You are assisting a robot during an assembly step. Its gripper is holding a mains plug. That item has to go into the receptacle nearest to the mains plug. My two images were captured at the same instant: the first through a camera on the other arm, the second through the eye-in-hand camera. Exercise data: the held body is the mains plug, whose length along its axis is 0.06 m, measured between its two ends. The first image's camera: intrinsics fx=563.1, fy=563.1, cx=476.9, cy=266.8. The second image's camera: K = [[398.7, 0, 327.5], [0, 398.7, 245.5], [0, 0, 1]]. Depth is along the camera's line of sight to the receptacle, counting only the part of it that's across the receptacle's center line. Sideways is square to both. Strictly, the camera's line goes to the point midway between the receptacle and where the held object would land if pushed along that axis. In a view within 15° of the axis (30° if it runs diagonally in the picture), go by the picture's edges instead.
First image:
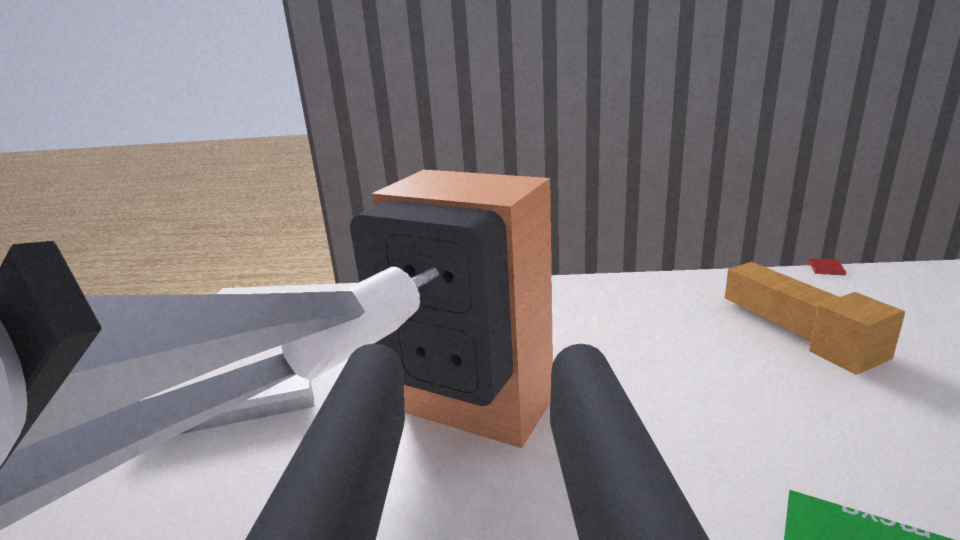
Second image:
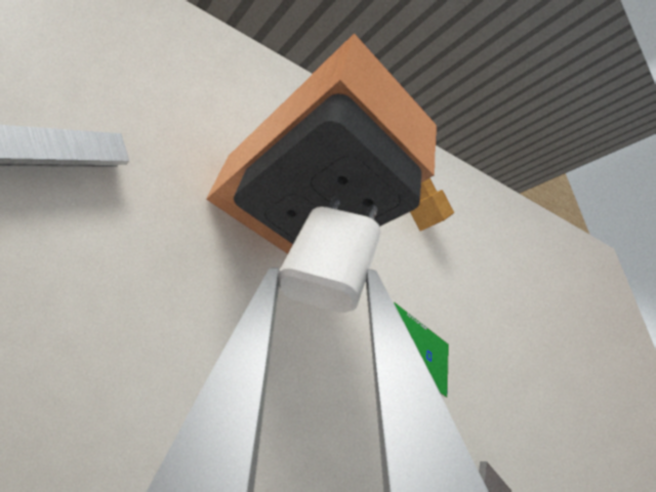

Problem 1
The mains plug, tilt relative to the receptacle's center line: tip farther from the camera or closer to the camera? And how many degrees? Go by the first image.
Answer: 8.1° closer
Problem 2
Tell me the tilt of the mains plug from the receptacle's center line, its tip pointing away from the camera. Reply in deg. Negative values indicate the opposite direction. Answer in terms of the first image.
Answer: -8.1
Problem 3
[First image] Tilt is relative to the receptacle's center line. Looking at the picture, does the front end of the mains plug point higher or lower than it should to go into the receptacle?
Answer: lower
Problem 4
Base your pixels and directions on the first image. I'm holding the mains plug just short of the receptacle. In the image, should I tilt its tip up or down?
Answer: Up
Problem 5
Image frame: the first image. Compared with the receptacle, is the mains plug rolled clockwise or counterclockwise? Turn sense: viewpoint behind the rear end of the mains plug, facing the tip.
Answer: counterclockwise
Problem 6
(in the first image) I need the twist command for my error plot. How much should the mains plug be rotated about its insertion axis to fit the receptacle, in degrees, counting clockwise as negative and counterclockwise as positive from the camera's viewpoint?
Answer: -43.0°
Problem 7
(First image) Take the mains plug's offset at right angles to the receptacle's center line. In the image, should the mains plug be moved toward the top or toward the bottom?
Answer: Top
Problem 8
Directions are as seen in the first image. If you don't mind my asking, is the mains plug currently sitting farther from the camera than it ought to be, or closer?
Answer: closer
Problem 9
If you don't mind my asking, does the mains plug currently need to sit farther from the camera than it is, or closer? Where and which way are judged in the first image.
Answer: farther
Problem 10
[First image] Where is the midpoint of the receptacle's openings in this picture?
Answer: [428, 274]
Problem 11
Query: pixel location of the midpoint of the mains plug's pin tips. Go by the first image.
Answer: [424, 282]
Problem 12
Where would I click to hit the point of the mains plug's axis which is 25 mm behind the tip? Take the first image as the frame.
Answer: [379, 307]
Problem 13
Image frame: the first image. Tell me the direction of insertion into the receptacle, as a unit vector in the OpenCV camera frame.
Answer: [0.47, -0.39, 0.80]
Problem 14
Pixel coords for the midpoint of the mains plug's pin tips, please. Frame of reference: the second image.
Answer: [354, 204]
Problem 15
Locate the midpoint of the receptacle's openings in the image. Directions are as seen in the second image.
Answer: [355, 192]
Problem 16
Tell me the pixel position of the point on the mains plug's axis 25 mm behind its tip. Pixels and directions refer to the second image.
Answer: [340, 236]
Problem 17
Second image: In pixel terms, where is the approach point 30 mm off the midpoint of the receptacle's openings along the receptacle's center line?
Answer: [346, 238]
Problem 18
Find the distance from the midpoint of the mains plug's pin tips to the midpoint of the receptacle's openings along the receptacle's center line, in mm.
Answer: 6.1
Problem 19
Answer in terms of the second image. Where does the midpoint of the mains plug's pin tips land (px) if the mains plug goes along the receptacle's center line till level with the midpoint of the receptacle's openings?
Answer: [356, 195]
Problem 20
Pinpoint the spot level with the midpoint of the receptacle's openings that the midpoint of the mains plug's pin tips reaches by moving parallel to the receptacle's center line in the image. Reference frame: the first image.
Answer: [432, 277]
